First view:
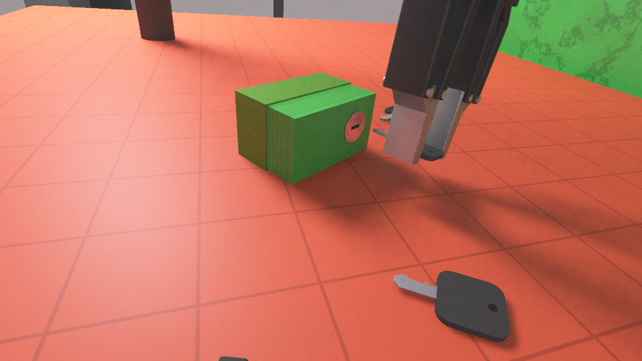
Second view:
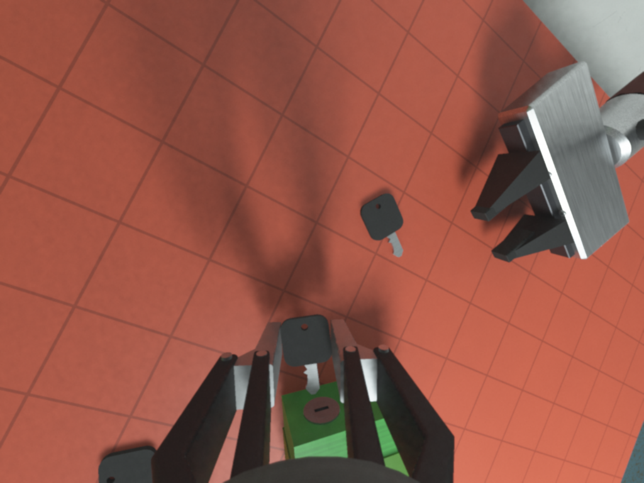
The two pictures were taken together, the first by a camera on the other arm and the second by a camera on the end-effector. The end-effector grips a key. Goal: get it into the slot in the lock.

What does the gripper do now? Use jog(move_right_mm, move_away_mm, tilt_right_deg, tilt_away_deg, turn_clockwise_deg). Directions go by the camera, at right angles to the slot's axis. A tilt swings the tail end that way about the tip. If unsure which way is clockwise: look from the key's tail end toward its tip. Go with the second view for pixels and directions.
jog(4.2, 2.3, 3, -1, -13)
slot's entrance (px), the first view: (355, 126)
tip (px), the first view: (374, 129)
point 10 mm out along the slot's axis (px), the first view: (367, 131)
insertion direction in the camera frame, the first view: [-0.73, -0.42, 0.54]
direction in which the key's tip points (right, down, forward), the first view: [-0.76, -0.43, 0.49]
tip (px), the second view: (313, 393)
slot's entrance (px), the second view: (321, 409)
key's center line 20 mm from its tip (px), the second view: (309, 360)
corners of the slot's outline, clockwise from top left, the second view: (313, 409), (327, 405), (329, 408), (315, 412)
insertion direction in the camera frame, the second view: [0.07, 0.99, 0.10]
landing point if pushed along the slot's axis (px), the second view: (314, 412)
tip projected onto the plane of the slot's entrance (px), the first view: (359, 123)

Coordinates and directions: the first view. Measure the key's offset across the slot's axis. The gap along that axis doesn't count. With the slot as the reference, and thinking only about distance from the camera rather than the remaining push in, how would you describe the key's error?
Further from the camera than the target

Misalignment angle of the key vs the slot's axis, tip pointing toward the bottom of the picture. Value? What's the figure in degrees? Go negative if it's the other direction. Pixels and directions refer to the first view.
-1
